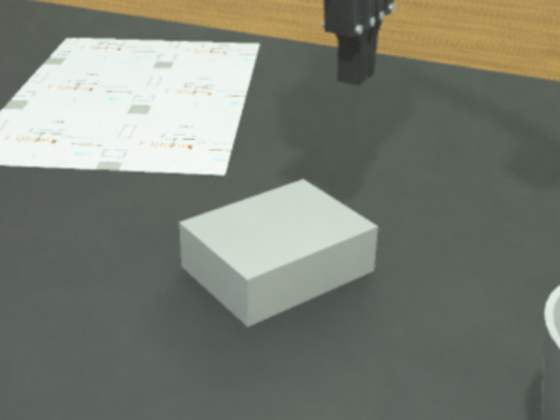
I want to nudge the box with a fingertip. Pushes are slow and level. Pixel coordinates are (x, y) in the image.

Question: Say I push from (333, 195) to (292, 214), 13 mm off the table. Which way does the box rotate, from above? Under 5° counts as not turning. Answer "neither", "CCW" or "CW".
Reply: CCW
